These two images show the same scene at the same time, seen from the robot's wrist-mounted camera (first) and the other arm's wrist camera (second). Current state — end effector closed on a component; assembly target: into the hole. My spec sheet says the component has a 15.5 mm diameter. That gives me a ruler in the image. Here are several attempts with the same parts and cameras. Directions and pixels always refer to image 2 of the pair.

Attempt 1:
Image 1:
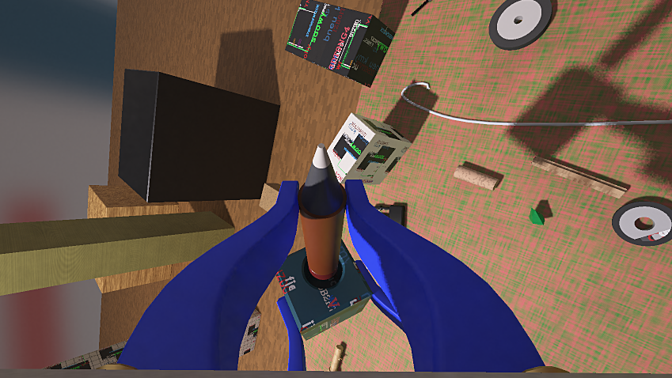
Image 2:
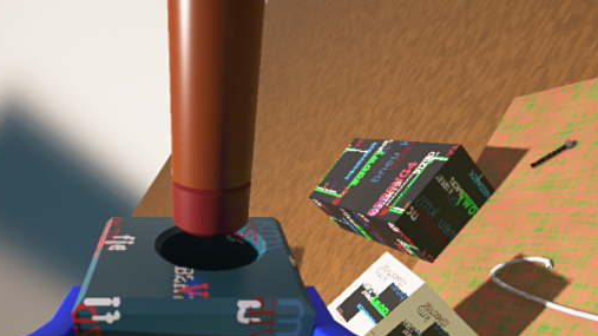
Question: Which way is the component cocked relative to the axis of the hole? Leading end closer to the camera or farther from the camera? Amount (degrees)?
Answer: 0°
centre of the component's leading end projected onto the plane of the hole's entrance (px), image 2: [210, 243]

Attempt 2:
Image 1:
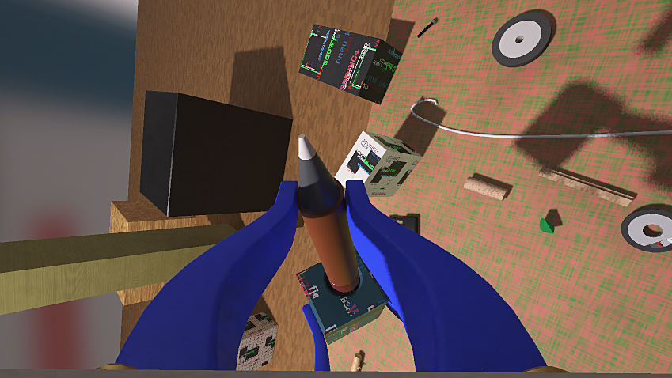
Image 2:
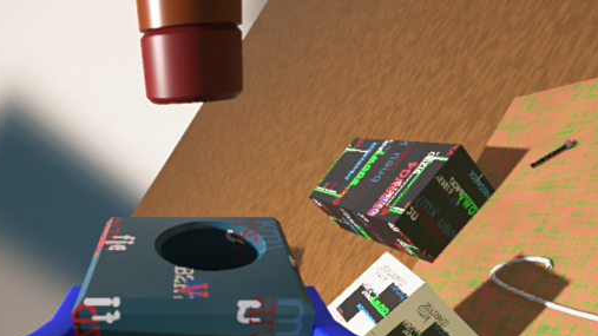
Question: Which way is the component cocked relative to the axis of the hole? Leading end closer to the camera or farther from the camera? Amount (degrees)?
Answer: closer, 6°
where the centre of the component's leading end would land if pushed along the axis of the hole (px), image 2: [194, 260]

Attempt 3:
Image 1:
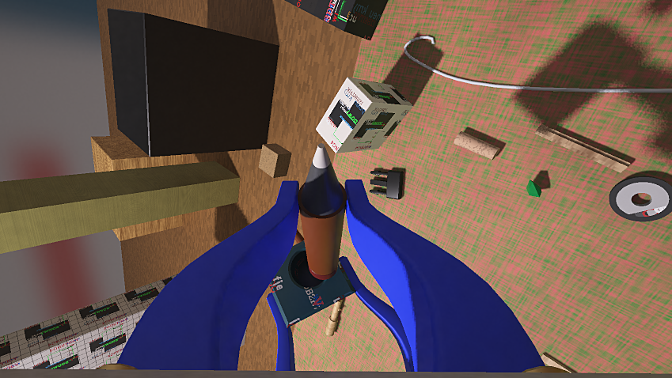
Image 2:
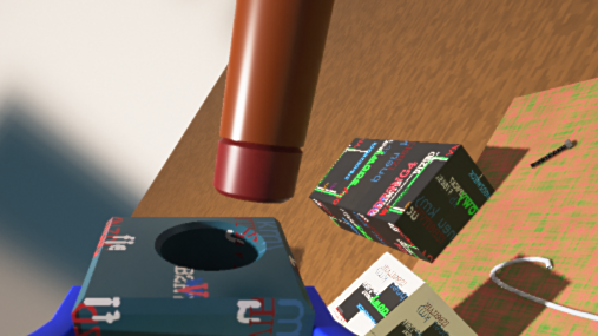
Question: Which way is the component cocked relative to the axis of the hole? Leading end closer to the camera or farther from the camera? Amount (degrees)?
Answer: closer, 10°
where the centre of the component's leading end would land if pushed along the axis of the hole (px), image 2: [247, 251]

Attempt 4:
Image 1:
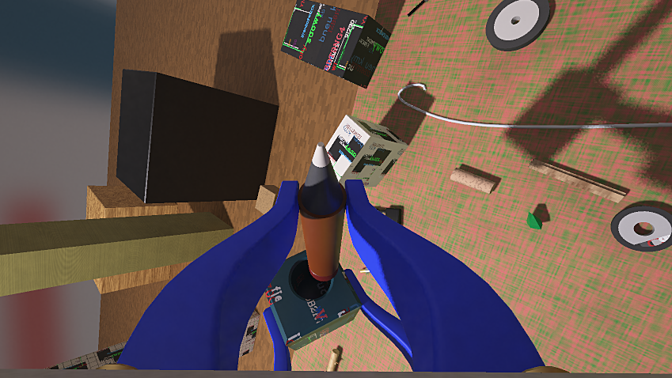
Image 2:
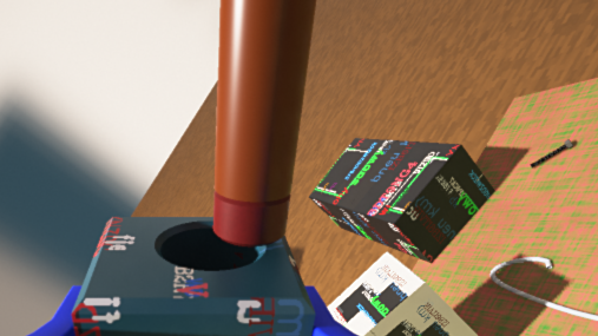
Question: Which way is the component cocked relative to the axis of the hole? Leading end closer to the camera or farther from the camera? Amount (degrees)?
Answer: closer, 1°
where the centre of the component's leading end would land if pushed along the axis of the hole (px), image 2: [248, 239]

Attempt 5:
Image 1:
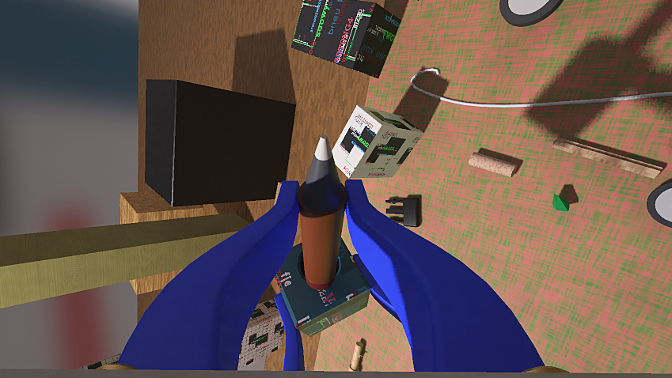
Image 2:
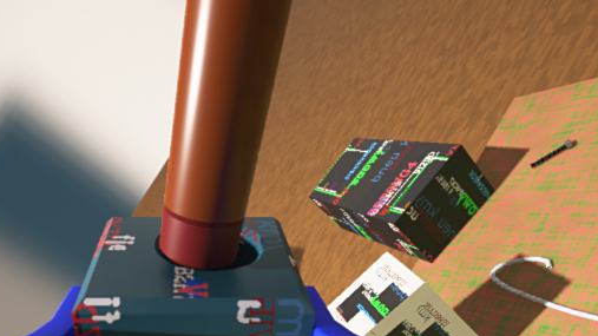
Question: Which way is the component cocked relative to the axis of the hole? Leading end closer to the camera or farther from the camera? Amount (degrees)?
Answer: closer, 2°
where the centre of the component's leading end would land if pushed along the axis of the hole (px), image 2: [197, 258]
